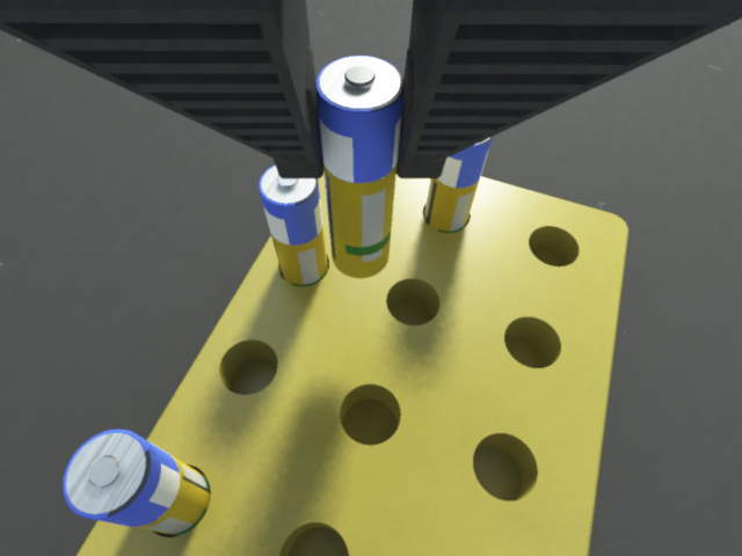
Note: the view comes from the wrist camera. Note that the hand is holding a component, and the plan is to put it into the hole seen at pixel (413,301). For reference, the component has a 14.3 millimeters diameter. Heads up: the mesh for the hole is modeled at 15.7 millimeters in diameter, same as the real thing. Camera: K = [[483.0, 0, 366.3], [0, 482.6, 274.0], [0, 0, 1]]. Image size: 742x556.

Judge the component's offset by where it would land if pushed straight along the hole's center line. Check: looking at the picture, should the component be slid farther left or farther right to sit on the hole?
Farther right
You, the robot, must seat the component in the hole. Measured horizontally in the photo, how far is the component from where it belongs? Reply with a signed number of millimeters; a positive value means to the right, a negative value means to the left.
-15.2 mm
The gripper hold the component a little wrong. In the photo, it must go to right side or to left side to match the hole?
Right side
